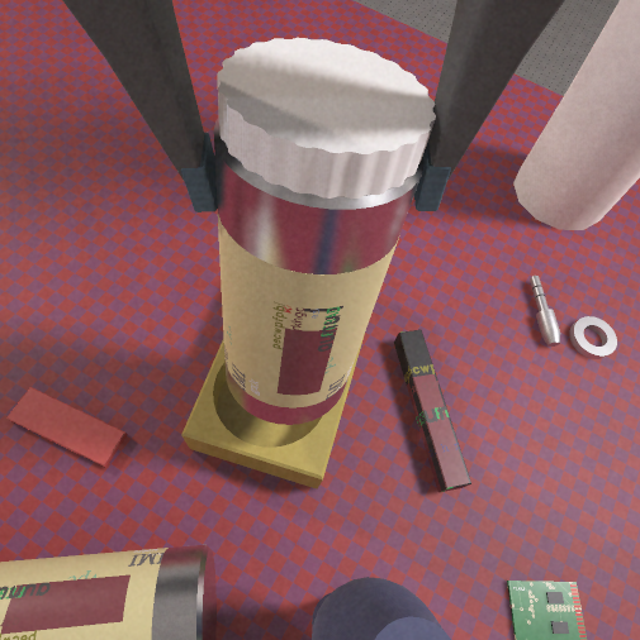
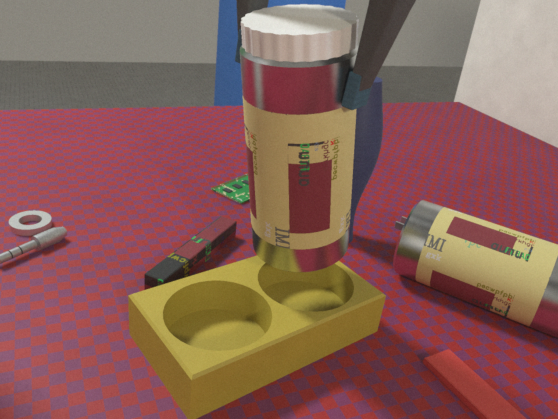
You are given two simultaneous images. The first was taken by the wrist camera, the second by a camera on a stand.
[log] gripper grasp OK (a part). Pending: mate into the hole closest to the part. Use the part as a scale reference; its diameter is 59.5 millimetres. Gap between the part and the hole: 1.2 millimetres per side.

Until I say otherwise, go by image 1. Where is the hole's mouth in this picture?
[271, 391]
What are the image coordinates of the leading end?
[286, 372]
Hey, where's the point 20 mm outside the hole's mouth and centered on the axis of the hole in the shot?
[271, 377]
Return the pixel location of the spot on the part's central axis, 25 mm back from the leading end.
[291, 343]
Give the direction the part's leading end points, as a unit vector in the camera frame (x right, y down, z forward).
[-0.14, 0.55, 0.82]
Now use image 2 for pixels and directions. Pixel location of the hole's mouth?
[305, 280]
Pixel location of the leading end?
[300, 243]
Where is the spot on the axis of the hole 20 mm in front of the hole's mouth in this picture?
[310, 254]
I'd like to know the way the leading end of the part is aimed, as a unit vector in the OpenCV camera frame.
[0.03, 0.83, 0.56]
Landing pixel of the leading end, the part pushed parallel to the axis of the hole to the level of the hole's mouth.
[295, 276]
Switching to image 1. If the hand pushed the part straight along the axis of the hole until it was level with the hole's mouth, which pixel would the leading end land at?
[285, 390]
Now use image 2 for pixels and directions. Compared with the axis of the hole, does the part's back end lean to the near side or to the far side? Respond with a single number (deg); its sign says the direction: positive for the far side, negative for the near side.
-7
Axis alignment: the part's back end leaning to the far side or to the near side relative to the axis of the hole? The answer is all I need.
Near side
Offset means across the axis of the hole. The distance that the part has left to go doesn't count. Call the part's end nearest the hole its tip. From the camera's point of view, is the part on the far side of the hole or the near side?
The far side
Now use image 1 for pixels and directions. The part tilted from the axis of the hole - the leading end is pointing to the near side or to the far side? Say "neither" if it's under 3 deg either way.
Near side
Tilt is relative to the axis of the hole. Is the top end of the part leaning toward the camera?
No
